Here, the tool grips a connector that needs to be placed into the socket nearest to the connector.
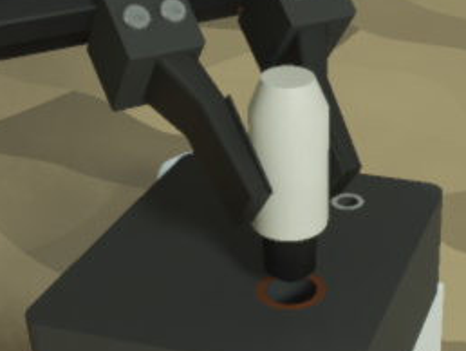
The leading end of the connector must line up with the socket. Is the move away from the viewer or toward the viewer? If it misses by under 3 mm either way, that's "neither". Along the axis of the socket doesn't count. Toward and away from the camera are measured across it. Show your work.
Tip at [290, 271], socket at [290, 289]
Gap along the axis ≈ 5.2 mm
Pushed straight in, it lands at [290, 290]
Its miss has a component of 0.0 px toward the viewer
Scale that way ≈ 2.36 px/mm
Offset = 0.0 / 2.36 = 0.0 mm
Final answer: neither

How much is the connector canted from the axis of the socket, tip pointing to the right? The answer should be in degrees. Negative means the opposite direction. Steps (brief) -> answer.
Tip at [290, 271]
30 mm back along its center line: [288, 156]
If it were straight, that would be at [285, 153]
The difference has a component of 3.3 px to the right
At about 4.66 px/mm, that's 3.3 / 4.66 = 0.7 mm
Its back end leans asin(0.7 / 30) = 1° that way, so its tip points to the left
Final answer: -1

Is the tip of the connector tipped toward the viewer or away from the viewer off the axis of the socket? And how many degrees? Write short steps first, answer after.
If it were straight, the connector would be seen about 58° from end-on
It's seen about 55° from end-on
Its back end leans 58 - 55 = 3° toward the viewer, so its tip points away from the viewer
Final answer: away, 3 degrees
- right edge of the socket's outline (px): [317, 288]
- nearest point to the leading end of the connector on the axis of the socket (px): [290, 271]
